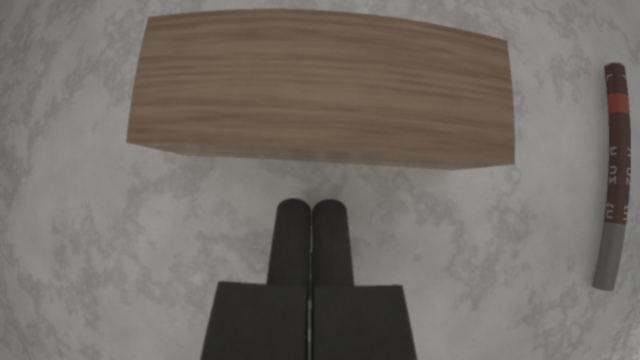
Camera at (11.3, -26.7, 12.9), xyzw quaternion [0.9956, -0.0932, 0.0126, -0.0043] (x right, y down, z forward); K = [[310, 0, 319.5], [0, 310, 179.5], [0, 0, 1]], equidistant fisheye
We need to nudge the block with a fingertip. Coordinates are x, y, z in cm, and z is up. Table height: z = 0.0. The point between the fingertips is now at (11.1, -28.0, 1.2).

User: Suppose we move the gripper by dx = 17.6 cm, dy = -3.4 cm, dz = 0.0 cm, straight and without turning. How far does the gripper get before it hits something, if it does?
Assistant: About 16.1 cm
